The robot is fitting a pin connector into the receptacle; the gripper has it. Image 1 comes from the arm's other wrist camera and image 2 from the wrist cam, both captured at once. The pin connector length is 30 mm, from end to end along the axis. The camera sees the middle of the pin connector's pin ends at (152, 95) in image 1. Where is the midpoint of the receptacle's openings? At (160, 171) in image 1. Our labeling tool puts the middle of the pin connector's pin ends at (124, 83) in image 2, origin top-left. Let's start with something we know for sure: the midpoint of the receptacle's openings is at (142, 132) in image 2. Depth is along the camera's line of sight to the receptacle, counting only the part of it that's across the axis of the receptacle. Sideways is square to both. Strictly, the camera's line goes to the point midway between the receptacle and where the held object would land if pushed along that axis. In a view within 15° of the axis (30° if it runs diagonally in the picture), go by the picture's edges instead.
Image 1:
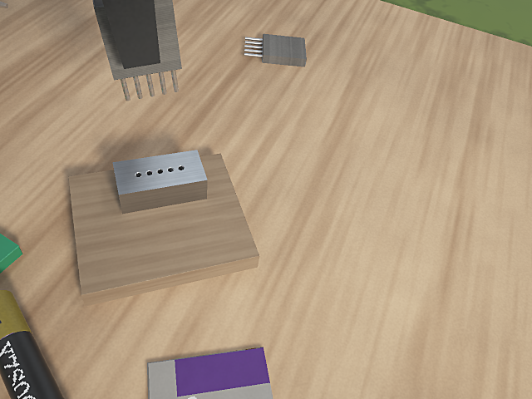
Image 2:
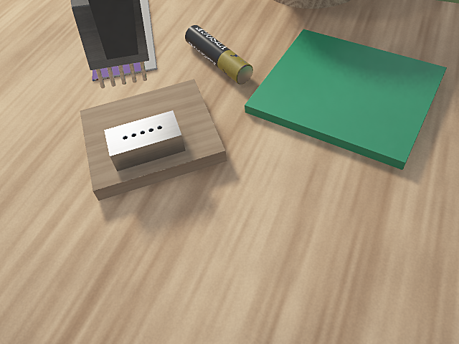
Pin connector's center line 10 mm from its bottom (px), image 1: (146, 66)
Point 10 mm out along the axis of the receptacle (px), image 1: (158, 149)
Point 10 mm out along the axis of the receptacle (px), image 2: (136, 114)
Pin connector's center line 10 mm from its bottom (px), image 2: (118, 58)
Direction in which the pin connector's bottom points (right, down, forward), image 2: [-0.02, 0.62, 0.78]
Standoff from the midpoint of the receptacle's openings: 28.3 mm
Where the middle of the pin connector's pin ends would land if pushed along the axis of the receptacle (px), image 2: (144, 139)
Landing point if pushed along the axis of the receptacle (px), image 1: (158, 163)
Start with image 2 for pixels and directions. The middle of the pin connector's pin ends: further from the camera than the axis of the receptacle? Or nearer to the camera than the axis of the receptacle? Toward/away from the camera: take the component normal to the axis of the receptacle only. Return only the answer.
Nearer
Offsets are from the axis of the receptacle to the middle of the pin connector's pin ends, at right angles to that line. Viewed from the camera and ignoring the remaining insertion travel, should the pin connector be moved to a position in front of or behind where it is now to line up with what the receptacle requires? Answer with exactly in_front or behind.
behind
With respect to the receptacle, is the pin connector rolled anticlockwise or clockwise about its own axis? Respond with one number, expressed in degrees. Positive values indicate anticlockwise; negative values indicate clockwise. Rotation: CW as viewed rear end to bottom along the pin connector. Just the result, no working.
-1
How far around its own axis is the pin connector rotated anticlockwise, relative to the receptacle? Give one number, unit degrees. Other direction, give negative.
-1
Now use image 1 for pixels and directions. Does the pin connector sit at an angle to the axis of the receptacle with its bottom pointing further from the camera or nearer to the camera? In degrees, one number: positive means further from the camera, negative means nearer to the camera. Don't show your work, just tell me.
1
